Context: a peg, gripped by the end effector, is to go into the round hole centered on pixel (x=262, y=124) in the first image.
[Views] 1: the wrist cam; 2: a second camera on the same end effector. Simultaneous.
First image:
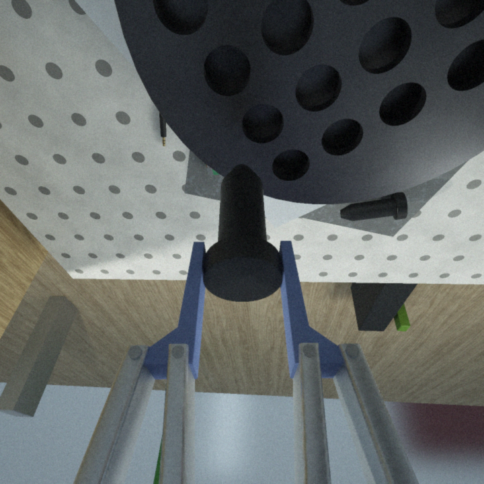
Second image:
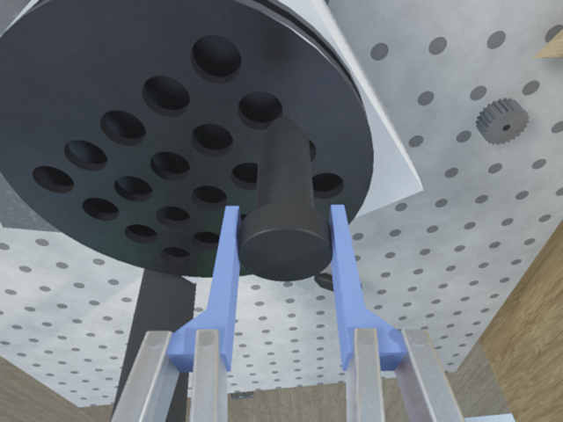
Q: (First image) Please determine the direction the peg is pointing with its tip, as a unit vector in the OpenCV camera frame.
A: [0.00, -0.76, 0.65]

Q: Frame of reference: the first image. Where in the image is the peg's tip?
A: (241, 171)

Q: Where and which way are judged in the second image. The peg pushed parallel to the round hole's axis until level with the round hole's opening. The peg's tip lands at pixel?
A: (283, 91)

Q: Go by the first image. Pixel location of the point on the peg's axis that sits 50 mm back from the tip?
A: (242, 231)

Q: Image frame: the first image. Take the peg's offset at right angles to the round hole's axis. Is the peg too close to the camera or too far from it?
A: Too far

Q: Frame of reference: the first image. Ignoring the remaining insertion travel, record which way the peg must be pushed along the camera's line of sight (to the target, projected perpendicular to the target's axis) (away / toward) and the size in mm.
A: Toward, 12.3 mm

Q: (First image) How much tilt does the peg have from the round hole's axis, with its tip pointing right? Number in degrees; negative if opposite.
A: 0

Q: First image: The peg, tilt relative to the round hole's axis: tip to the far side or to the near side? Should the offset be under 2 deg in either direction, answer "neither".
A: neither

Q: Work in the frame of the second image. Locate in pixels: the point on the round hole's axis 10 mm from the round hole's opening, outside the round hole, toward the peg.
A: (259, 121)

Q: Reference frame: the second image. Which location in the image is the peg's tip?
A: (284, 126)

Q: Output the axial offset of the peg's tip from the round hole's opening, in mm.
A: 32.5 mm

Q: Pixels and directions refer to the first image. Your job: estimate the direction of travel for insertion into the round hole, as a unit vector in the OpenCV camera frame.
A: [0.00, -0.76, 0.65]

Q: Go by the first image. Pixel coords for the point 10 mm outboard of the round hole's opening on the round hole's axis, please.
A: (263, 132)

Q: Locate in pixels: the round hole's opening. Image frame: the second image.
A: (260, 111)

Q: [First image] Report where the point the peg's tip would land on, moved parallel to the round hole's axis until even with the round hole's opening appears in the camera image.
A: (241, 143)
